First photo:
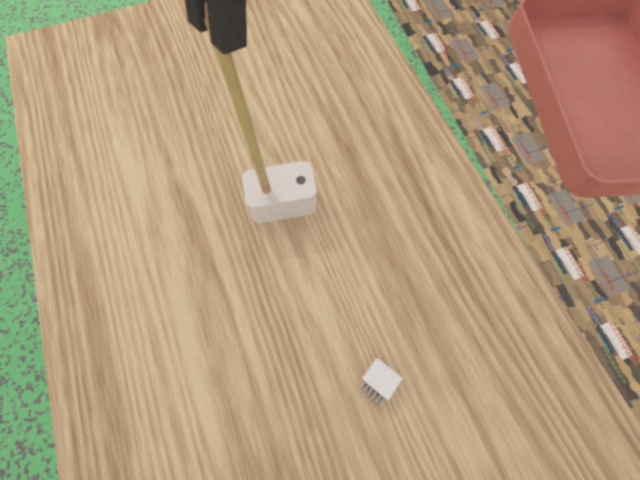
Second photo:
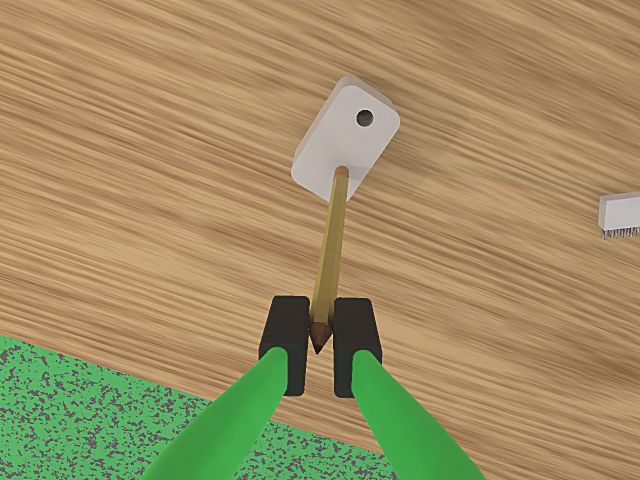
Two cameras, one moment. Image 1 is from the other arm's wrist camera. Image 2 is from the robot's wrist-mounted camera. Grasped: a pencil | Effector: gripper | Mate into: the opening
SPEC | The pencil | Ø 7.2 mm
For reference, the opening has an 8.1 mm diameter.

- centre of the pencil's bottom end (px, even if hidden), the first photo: [266, 190]
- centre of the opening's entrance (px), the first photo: [300, 180]
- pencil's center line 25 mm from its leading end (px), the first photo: [261, 172]
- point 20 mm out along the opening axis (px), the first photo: [299, 166]
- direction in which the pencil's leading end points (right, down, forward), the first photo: [0.03, 0.39, 0.92]
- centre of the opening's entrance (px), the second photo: [364, 118]
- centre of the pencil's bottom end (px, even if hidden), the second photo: [342, 171]
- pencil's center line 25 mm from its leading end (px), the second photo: [339, 189]
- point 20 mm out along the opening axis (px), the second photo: [367, 128]
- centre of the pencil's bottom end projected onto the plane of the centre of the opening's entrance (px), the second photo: [341, 170]
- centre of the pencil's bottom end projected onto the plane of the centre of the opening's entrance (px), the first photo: [267, 191]

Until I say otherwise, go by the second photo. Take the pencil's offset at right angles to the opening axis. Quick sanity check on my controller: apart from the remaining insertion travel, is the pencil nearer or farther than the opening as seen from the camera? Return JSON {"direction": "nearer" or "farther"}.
{"direction": "farther"}

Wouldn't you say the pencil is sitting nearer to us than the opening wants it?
No

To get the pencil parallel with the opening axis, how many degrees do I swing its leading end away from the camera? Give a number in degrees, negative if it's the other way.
-1

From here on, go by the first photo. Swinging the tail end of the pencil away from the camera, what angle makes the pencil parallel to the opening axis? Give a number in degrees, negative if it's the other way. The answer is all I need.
-3

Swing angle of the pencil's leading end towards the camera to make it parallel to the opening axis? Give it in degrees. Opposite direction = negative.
-3
